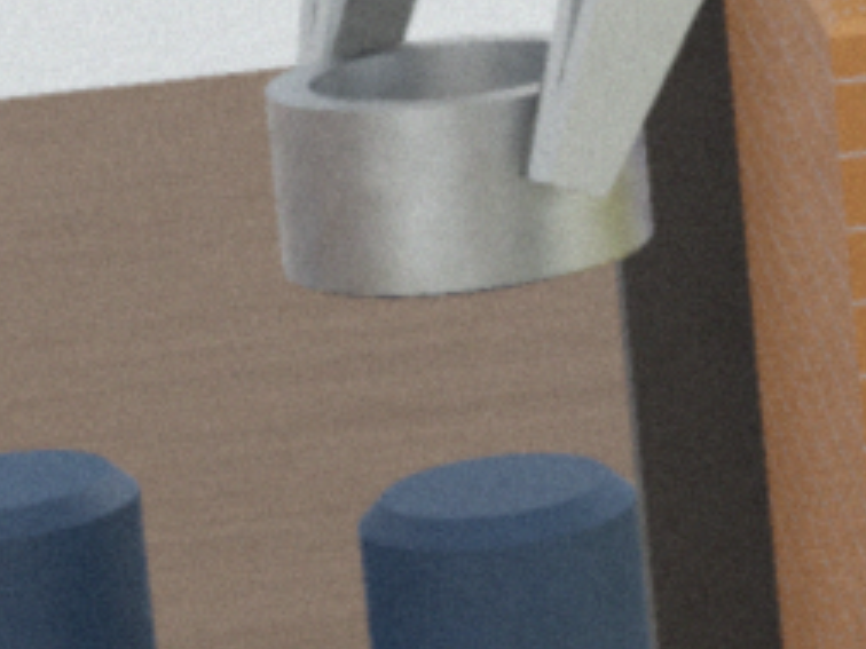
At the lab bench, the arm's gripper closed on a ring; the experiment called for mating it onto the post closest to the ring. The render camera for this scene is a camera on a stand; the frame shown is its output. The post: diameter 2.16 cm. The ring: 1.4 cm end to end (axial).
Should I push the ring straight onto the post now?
Yes. It's lined up and straight, so slide it straight on.
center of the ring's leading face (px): (469, 252)
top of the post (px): (495, 484)
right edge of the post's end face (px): (608, 470)
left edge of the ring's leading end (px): (284, 273)
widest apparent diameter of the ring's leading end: 370 px
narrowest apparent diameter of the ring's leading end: 81 px
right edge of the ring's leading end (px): (652, 231)
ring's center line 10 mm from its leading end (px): (457, 125)
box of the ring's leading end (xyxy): [284, 208, 653, 298]
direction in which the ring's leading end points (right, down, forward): [0.07, 0.99, 0.13]
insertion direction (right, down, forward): [0.07, 0.99, 0.13]
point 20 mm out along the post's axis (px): (470, 234)
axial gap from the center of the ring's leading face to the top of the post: 18.6 mm
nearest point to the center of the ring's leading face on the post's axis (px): (472, 251)
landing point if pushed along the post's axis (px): (492, 484)
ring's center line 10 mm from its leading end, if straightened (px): (457, 125)
